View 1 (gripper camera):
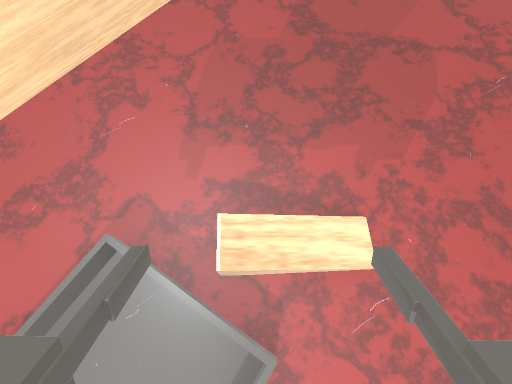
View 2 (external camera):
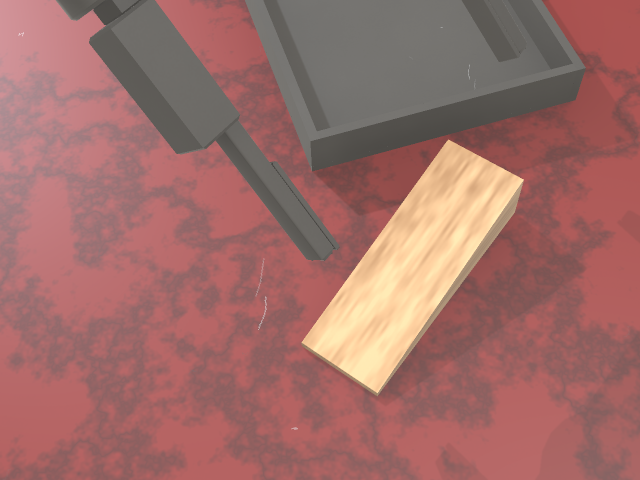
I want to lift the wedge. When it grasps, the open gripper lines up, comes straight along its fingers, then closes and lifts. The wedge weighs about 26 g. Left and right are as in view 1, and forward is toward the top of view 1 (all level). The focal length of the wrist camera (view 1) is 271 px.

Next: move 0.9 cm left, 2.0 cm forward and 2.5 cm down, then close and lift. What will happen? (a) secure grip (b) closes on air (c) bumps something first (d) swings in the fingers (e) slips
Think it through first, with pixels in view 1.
Open fingertips: (156, 228) and (335, 229)
Their height above the table: 2.1 cm
Way in: clear.
The fingers overlap it by 0.7 cm from their tips.
They meet a corner or a slope.
That's too steep for friction to hold.
Answer: e
